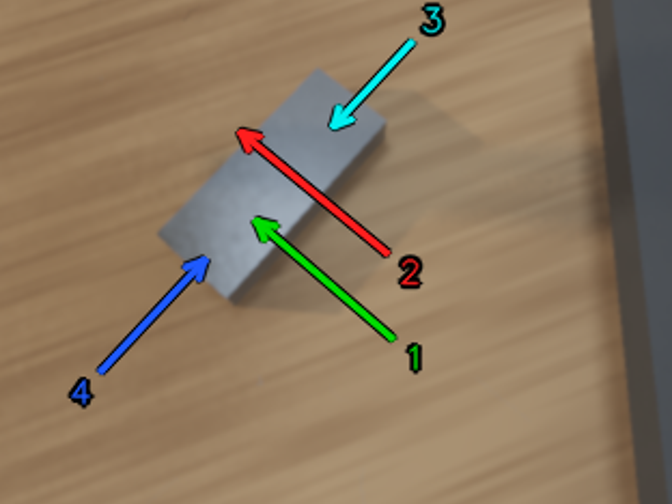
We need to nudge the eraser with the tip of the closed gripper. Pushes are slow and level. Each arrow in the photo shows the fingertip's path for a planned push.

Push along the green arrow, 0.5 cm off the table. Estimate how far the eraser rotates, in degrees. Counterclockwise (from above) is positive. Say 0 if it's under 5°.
-26
